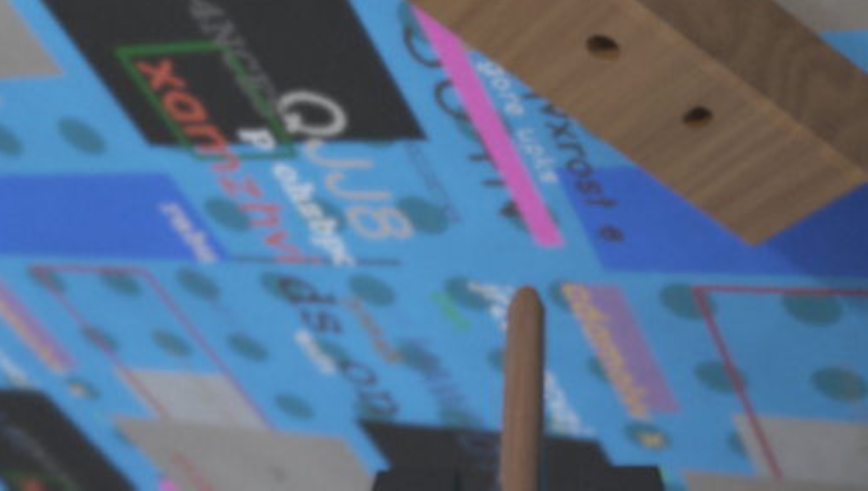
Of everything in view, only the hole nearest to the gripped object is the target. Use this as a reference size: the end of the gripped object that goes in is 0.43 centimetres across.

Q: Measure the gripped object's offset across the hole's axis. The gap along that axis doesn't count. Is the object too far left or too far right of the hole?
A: right
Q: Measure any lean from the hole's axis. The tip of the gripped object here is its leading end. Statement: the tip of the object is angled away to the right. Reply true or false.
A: false
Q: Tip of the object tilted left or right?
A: Left
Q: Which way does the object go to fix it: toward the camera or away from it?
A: Away from the camera, 2.9 mm.
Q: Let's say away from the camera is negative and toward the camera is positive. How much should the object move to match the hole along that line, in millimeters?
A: -2.9 mm
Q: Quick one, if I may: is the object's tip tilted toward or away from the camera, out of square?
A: Away
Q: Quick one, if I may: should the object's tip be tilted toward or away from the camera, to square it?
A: Toward
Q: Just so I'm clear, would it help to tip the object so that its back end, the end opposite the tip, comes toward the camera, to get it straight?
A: No
